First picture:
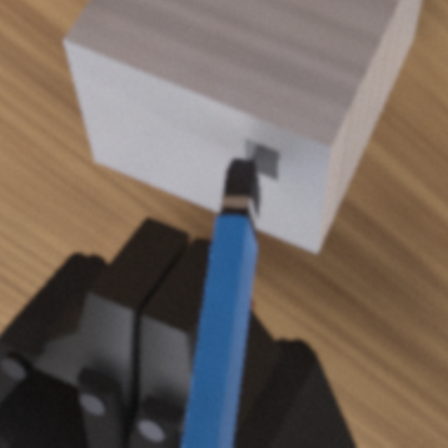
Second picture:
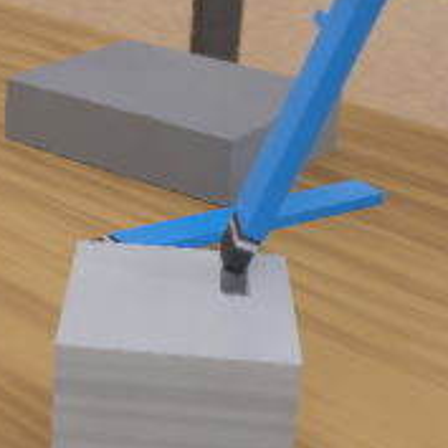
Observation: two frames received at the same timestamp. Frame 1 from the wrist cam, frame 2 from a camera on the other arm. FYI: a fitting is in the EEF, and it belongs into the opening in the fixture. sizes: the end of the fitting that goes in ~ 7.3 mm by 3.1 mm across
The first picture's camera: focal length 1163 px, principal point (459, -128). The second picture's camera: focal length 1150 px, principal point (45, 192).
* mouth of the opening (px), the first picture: (262, 160)
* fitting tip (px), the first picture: (246, 168)
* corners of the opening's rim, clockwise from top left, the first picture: (245, 138), (279, 151), (277, 181), (245, 168)
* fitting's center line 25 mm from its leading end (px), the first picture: (213, 406)
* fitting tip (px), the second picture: (228, 264)
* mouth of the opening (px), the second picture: (234, 281)
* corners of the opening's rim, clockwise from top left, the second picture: (219, 268), (247, 270), (250, 296), (220, 293)
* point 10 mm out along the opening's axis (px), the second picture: (240, 219)
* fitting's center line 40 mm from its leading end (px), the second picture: (351, 16)
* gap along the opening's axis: 2.1 mm
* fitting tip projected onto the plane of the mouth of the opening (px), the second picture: (227, 277)
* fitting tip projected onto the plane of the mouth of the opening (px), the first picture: (254, 151)

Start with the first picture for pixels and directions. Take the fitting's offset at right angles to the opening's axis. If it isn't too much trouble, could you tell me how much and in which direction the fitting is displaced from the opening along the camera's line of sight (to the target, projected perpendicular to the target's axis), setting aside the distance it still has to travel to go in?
1.2 mm toward the camera

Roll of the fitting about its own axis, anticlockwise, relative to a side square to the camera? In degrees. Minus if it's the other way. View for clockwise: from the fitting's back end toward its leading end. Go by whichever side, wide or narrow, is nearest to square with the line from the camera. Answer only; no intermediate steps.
9

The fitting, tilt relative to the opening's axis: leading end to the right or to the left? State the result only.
left

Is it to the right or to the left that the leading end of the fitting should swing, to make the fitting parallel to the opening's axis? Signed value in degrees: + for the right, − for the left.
19

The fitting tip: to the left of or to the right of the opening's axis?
left

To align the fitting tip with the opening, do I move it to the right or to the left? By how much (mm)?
right, 1.2 mm
